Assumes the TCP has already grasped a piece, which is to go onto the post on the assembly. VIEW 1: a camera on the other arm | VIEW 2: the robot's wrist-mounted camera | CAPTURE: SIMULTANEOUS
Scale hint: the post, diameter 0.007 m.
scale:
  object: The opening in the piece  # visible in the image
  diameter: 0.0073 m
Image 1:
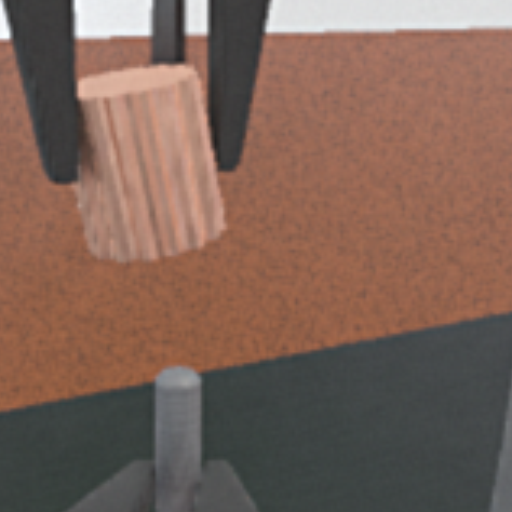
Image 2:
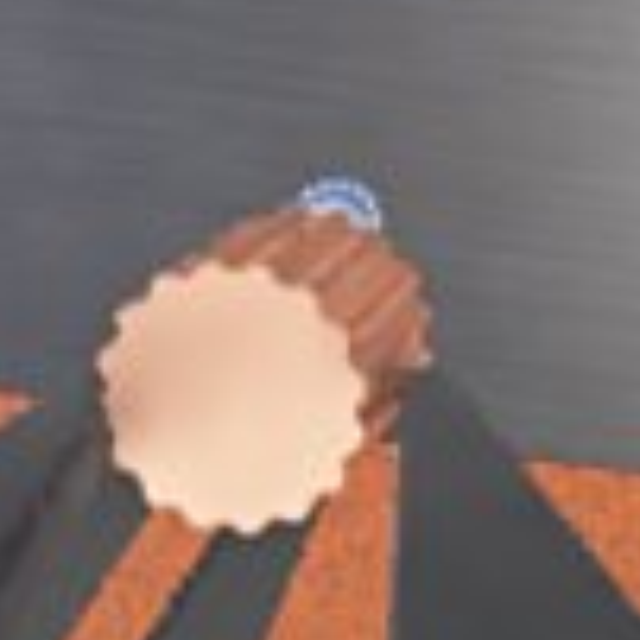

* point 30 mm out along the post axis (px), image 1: x=177, y=174
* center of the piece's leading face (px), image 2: x=311, y=323
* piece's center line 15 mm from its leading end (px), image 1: x=138, y=141
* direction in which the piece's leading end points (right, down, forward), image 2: [0.14, -0.13, 0.98]
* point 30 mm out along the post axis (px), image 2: x=277, y=477
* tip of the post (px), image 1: x=178, y=372
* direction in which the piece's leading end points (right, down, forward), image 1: [0.12, 0.91, 0.40]
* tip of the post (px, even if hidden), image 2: x=300, y=377
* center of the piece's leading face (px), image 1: x=157, y=236

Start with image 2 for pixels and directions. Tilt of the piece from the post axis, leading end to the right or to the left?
right

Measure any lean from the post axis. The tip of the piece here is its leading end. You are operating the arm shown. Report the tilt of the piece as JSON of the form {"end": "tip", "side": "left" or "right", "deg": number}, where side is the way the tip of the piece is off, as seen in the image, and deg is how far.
{"end": "tip", "side": "right", "deg": 12}
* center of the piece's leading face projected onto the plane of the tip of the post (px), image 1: x=159, y=350

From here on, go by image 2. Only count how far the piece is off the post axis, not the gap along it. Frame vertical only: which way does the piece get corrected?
Toward the bottom

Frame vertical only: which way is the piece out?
Toward the top
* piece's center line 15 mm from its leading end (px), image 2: x=263, y=368
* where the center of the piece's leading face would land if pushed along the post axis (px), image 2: x=323, y=275
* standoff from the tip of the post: 19 mm

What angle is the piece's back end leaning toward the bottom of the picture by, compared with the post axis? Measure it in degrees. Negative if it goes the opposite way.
-1

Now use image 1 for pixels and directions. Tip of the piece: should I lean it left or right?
Left.

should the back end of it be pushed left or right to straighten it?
right
